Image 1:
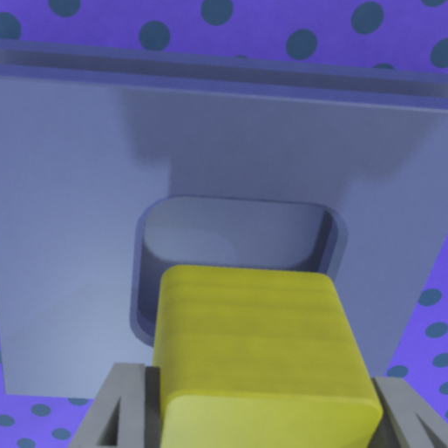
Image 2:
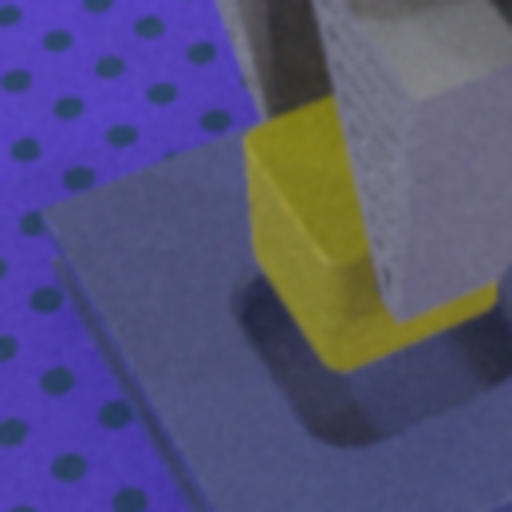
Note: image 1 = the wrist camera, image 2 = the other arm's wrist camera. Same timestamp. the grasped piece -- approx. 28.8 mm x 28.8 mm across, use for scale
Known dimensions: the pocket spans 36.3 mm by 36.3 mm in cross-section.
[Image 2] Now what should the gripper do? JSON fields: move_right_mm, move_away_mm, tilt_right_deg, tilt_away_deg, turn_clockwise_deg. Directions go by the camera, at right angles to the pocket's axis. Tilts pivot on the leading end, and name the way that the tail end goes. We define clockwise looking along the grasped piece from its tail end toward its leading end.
{"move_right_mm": 0.8, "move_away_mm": -0.1, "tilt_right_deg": 0, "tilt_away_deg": 0, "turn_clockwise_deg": 0}

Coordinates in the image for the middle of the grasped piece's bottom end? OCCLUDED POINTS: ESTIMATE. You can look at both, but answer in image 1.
(236, 330)

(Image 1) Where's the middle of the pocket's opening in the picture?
(232, 283)

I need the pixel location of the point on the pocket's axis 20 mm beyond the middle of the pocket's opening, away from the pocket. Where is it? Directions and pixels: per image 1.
(245, 363)

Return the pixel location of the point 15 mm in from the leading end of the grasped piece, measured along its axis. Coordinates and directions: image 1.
(248, 400)

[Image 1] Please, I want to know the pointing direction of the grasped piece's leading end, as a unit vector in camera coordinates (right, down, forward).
[0.00, -0.55, 0.83]

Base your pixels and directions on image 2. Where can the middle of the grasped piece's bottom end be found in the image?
(374, 274)

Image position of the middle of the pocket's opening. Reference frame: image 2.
(379, 321)

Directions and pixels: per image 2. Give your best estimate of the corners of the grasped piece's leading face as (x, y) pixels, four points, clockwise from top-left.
(250, 245), (409, 178), (500, 303), (335, 376)

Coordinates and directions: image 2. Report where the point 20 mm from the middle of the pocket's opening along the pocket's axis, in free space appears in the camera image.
(378, 241)

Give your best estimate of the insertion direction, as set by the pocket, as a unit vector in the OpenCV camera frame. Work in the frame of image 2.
[0.00, 0.61, 0.79]

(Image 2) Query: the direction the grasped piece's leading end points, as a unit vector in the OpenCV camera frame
[0.00, 0.61, 0.79]

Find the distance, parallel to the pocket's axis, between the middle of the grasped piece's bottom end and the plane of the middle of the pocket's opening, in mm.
11.9 mm

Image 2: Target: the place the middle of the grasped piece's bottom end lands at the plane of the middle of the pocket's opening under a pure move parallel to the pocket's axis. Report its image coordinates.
(375, 321)

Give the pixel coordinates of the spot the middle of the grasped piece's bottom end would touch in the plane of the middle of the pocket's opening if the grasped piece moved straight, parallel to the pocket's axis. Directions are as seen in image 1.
(229, 285)
